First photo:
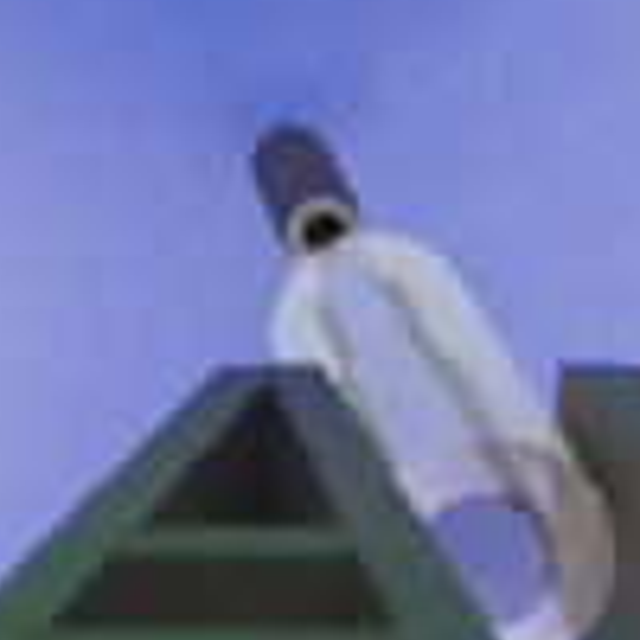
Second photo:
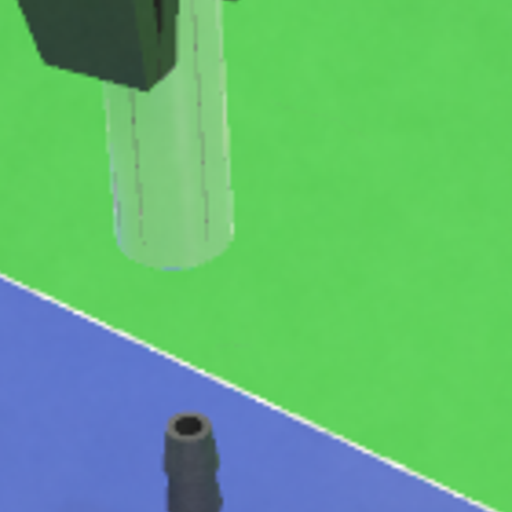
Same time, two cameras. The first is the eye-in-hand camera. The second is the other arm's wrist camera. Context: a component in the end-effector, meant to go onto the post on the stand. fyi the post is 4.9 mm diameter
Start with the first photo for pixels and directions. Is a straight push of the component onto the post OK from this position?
Yes. It's lined up and straight, so push it straight on.
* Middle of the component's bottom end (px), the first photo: (371, 329)
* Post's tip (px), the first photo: (324, 233)
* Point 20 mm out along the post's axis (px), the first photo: (372, 330)
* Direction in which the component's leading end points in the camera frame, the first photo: [0.00, -0.23, 0.97]
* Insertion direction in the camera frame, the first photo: [0.00, -0.23, 0.97]
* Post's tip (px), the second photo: (188, 426)
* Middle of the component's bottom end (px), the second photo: (175, 236)
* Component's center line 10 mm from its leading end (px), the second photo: (167, 132)
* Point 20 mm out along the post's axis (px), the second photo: (174, 234)
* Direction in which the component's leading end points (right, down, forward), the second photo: [0.05, 0.83, 0.55]
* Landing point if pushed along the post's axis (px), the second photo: (188, 426)
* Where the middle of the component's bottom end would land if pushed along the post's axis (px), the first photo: (324, 233)
